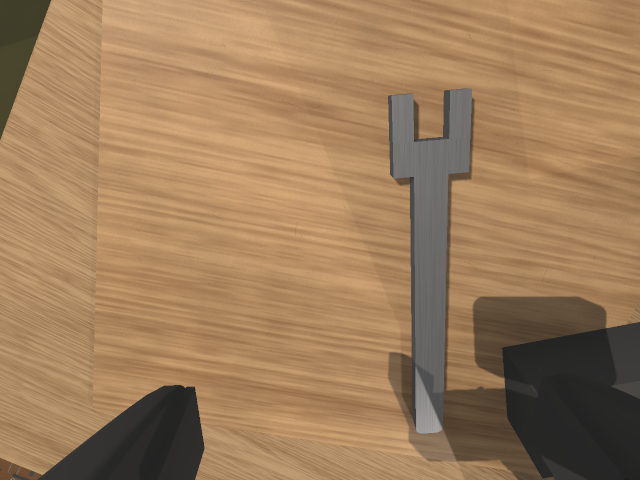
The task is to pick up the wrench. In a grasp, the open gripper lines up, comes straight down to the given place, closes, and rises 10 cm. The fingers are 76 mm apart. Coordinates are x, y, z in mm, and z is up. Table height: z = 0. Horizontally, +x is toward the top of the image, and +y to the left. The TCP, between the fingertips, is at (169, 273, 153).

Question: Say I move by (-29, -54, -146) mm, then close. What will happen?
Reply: It's held firmly, and lifts cleanly.

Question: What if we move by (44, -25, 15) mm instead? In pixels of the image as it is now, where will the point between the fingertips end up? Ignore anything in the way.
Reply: (547, 259)

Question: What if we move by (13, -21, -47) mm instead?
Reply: (415, 272)
